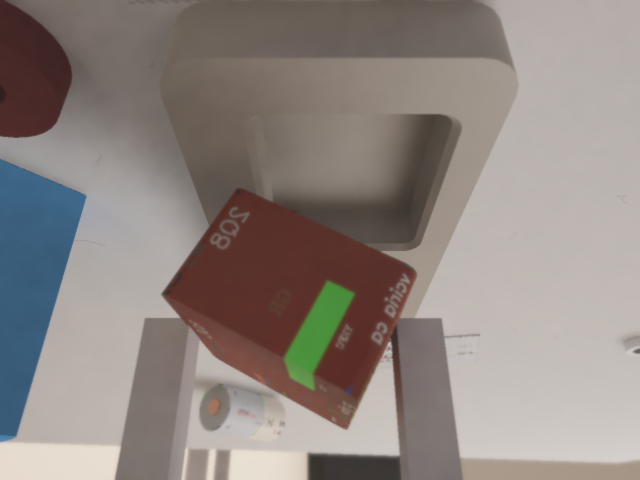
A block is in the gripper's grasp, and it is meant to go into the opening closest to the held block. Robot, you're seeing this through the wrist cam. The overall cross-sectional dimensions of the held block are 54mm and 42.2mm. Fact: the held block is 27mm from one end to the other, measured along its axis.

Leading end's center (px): [323, 276]
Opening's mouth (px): [347, 196]
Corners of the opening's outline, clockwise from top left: [250, 120], [457, 120], [413, 248], [272, 248]
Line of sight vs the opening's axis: 54.8°
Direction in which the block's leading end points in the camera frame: [0.47, -0.79, 0.39]
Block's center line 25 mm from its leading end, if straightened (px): [323, 377]
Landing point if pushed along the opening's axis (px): [322, 212]
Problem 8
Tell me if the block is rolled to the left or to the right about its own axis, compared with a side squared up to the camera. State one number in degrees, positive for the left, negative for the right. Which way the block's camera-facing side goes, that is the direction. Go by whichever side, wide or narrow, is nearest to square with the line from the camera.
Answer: 11.4
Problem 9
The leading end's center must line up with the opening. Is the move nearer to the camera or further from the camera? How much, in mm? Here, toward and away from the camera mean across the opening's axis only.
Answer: Nearer, 7.2 mm
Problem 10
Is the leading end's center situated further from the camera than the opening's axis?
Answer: Yes
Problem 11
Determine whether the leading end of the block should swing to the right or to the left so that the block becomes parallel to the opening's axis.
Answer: Left
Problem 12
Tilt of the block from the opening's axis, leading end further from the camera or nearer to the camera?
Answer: Nearer
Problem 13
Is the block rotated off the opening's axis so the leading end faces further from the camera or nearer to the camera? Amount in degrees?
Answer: Nearer, 2.6°
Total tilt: 28.1°
